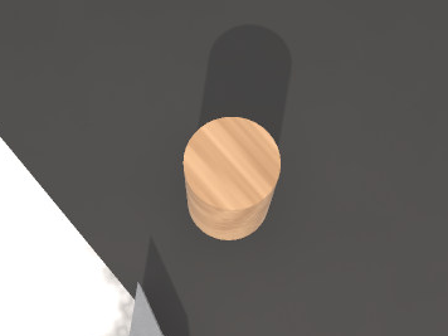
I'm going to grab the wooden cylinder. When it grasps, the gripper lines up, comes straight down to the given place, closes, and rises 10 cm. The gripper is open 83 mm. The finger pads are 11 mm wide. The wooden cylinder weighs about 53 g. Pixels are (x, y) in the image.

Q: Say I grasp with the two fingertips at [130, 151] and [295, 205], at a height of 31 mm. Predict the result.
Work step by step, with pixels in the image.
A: Way in: clear.
The fingers overlap it by 32 mm from their tips.
Width at the pads: 41 mm
Once gripped, the pads press on it head-on.
Weight: about 53 g
Center of mass: [229, 183], 1 mm horizontally from the middle of where it's gripped
The pads can hold that.
Answer: It's held firmly, and lifts cleanly.
